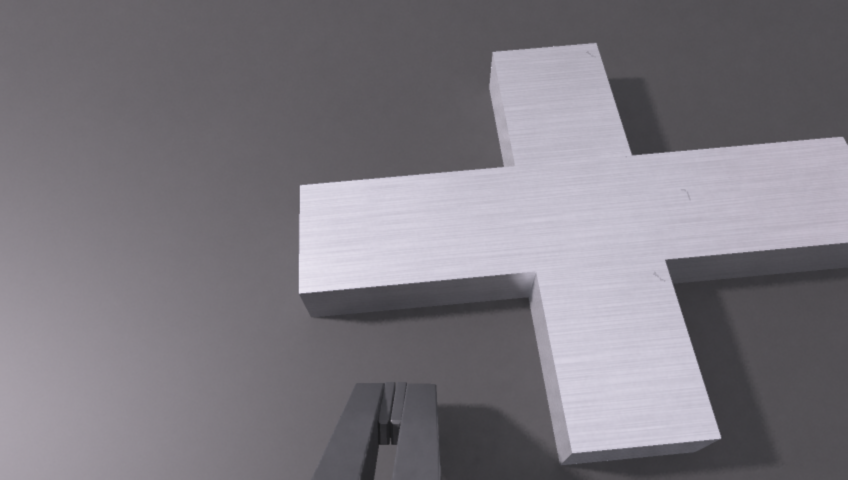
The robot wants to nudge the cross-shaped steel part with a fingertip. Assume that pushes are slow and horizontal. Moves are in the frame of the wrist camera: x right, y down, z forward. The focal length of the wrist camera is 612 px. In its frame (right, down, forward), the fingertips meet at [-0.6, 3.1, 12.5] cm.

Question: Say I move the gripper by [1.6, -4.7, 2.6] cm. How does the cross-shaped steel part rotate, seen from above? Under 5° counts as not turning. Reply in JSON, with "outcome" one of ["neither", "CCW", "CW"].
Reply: {"outcome": "CW"}

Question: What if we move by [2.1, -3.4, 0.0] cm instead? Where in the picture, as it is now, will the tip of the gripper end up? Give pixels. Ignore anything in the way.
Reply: [500, 226]
